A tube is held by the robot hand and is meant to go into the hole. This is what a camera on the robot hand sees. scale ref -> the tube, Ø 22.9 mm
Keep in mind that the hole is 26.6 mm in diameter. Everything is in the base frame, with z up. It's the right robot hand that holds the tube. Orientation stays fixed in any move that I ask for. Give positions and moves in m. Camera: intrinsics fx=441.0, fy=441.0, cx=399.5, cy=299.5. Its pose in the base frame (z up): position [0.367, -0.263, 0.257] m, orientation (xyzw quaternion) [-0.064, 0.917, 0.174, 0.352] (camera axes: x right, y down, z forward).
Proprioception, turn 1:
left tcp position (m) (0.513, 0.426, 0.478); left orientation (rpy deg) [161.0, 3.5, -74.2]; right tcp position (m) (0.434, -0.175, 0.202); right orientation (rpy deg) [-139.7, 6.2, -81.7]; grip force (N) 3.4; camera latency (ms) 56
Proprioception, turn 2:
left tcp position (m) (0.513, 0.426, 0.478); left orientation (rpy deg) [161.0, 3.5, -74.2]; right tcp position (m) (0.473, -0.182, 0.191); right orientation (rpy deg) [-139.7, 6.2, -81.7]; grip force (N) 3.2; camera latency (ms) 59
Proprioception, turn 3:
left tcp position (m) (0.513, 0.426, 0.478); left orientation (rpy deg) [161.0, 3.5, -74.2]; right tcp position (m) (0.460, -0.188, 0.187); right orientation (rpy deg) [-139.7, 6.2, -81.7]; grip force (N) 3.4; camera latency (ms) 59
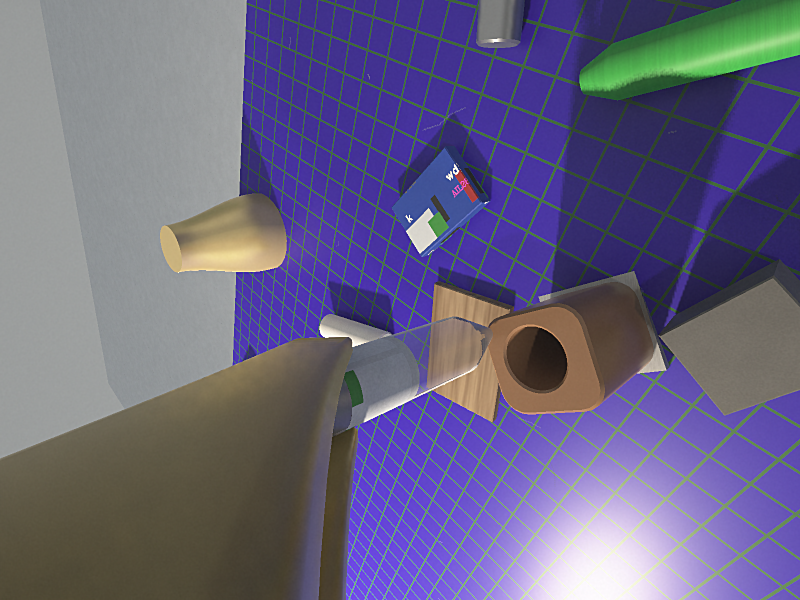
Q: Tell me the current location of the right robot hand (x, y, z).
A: (0.460, -0.188, 0.187)

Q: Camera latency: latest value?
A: 59 ms

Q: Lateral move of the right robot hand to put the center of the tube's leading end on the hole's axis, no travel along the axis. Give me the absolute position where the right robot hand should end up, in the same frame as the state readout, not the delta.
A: (0.439, -0.183, 0.189)
